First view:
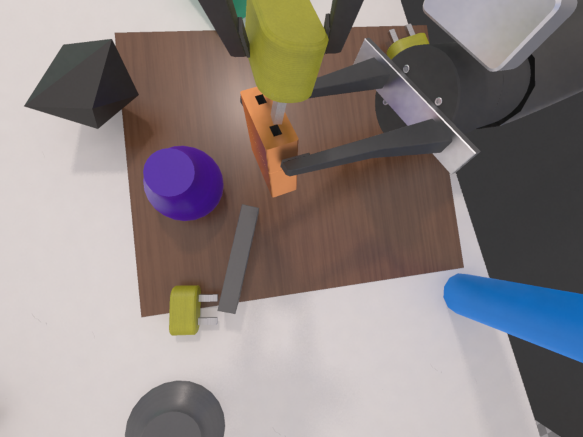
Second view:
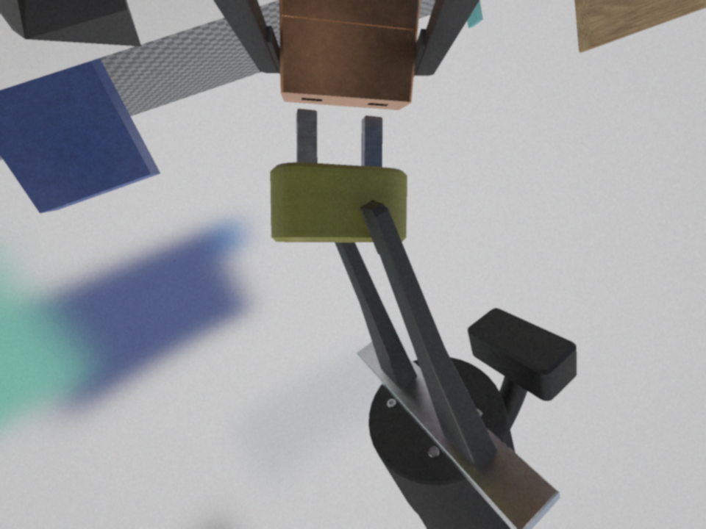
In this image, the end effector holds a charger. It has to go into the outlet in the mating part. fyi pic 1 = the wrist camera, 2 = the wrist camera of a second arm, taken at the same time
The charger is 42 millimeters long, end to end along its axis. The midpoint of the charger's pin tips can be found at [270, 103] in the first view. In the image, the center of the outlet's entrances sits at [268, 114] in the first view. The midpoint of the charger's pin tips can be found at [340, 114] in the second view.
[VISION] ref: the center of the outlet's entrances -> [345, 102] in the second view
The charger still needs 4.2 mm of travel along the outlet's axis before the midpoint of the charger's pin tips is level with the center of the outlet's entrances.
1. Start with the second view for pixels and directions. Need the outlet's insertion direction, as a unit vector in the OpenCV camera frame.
[0.05, -0.96, -0.29]

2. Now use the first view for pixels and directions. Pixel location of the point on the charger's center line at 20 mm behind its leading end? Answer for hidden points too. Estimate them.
[277, 64]

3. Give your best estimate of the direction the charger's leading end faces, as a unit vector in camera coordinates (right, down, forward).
[-0.21, 0.46, 0.86]

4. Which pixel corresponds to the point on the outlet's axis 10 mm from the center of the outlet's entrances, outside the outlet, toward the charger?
[266, 98]

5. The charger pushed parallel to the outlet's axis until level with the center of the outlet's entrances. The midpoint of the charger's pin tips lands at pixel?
[271, 110]

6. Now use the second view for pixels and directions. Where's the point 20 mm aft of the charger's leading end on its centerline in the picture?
[340, 176]

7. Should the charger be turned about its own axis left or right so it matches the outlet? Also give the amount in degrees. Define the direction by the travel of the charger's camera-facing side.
7° left

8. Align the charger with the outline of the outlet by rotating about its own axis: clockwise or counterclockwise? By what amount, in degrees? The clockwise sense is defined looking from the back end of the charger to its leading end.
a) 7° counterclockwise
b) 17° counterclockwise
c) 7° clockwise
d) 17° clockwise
a

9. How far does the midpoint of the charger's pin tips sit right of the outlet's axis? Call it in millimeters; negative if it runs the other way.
-2

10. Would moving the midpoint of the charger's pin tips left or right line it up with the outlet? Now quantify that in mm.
2 mm right

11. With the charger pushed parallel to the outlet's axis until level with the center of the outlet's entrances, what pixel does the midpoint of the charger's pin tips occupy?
[340, 100]

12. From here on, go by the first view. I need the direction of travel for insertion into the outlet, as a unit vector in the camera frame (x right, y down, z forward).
[0.00, 0.41, 0.91]

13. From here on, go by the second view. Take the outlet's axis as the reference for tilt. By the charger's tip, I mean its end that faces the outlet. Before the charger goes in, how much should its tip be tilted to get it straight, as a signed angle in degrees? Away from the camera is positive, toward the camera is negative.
-12°

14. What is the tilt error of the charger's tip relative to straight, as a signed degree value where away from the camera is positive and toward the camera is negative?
+12°

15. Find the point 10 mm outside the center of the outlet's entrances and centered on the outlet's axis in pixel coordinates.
[344, 134]

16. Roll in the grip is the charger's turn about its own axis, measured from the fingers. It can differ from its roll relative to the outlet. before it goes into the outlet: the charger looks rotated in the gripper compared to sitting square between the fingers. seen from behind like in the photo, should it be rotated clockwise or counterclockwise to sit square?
clockwise

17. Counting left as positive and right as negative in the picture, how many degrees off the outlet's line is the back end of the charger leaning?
-2°

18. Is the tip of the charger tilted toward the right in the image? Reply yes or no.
no

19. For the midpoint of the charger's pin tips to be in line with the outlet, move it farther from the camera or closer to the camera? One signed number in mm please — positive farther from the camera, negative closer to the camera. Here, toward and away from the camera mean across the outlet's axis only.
3

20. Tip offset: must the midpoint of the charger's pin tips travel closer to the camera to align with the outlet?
No

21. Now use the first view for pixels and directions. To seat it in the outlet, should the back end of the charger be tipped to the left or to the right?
left

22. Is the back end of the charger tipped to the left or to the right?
right

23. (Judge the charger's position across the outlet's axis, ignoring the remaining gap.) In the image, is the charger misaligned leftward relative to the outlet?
No

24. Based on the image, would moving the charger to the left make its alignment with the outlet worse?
No
